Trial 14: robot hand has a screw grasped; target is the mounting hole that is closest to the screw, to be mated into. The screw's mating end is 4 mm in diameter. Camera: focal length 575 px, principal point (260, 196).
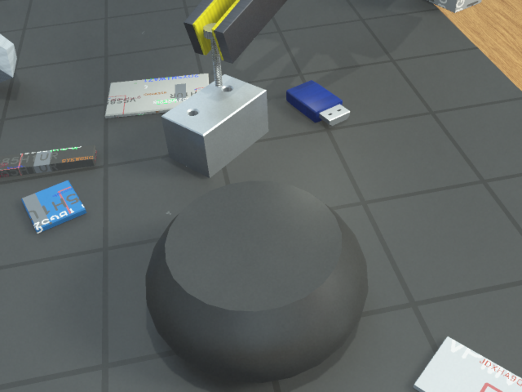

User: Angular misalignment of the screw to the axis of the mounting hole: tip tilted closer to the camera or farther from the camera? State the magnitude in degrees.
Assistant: closer, 0.4 degrees
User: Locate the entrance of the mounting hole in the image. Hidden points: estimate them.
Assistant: (227, 88)
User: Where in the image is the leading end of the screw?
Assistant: (218, 85)
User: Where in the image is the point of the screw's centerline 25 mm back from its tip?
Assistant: (214, 39)
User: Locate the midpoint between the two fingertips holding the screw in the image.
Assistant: (208, 43)
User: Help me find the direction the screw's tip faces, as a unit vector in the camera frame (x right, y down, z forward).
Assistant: [0.04, 0.74, 0.67]
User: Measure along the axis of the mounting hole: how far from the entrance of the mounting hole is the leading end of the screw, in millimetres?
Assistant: 2 mm
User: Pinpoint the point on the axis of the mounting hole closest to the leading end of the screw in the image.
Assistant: (227, 85)
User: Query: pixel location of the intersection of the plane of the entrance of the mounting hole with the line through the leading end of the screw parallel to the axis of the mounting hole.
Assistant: (219, 88)
